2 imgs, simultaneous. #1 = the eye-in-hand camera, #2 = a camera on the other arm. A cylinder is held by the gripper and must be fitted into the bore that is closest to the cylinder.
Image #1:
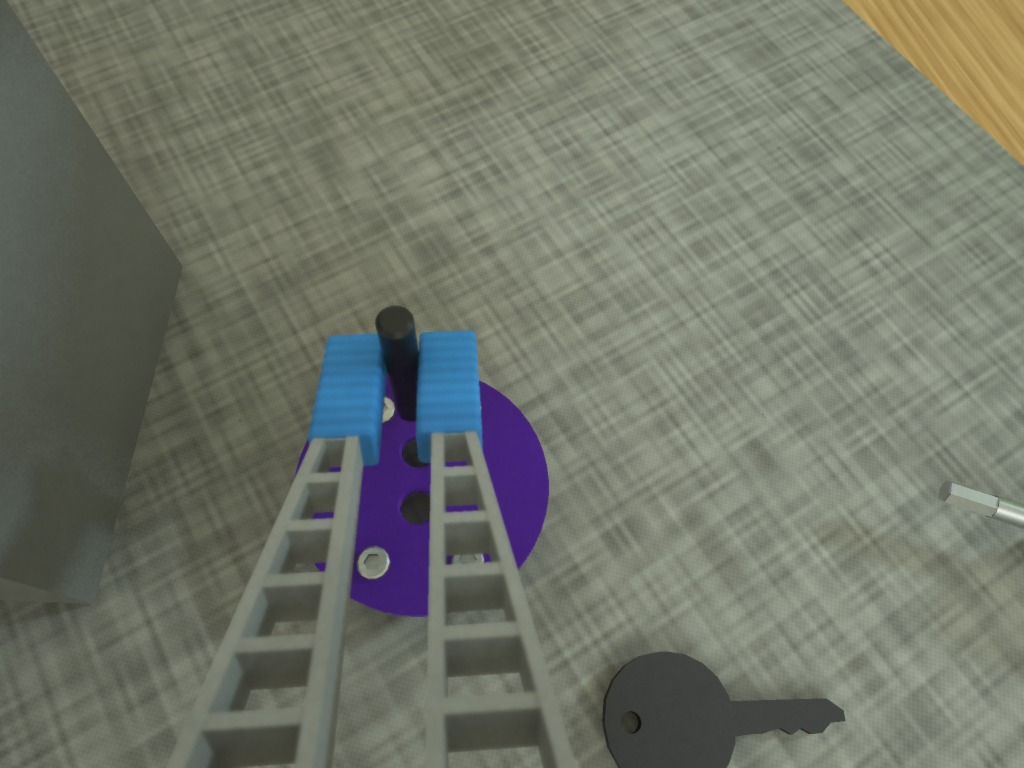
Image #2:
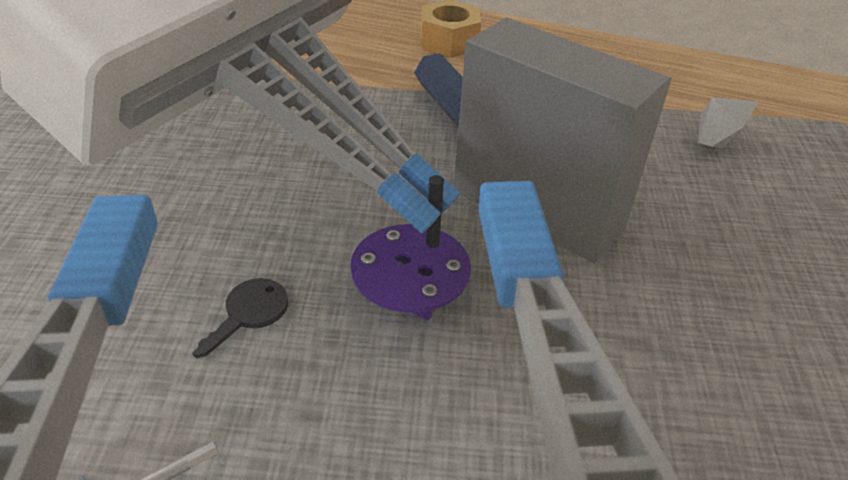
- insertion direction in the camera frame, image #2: [-0.04, 0.73, 0.68]
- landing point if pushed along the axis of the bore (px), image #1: (418,438)
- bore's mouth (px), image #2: (425,269)
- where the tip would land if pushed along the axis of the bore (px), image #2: (430,272)
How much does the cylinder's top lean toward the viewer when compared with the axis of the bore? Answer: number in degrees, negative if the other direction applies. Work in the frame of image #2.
0
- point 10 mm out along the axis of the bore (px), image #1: (414,434)
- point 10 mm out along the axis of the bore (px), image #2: (426,252)
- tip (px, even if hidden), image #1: (412,409)
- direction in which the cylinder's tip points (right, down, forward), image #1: [-0.05, 0.41, 0.91]
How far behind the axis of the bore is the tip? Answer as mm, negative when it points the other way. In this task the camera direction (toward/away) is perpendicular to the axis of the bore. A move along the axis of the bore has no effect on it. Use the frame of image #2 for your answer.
-1.5
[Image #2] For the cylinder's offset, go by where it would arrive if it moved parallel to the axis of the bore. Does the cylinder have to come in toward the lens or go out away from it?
out
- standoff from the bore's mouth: 16.2 mm
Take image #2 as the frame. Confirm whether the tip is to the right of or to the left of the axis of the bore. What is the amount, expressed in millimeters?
right, 2.3 mm
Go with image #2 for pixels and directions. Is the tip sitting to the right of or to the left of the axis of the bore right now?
right
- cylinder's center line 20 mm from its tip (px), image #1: (402,363)
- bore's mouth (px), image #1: (418,450)
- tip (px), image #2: (432,244)
